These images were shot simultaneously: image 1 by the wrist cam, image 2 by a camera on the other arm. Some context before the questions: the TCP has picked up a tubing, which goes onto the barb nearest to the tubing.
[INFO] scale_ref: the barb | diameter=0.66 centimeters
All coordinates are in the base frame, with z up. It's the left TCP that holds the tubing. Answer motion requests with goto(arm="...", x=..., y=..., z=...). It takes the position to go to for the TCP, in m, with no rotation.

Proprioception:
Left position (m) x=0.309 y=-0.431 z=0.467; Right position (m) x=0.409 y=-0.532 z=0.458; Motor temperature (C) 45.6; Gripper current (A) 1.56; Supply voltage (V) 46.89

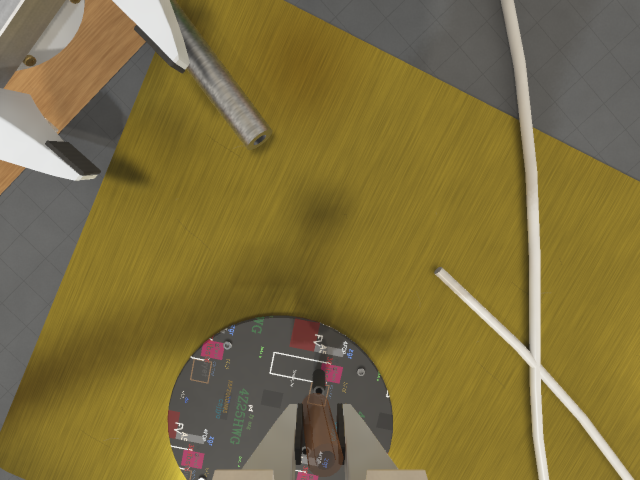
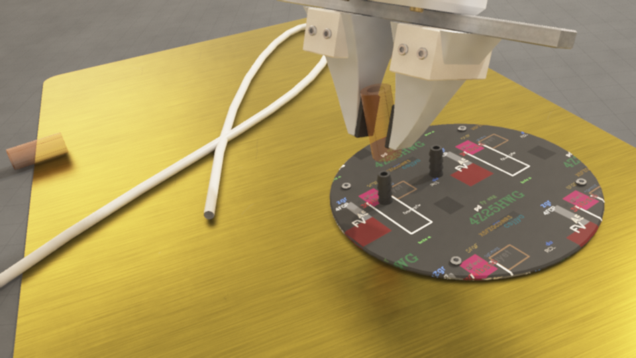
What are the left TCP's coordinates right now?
x=0.309 y=-0.431 z=0.467
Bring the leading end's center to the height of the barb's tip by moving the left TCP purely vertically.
goto(arm="left", x=0.309, y=-0.431, z=0.457)
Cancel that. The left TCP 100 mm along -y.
goto(arm="left", x=0.309, y=-0.531, z=0.467)
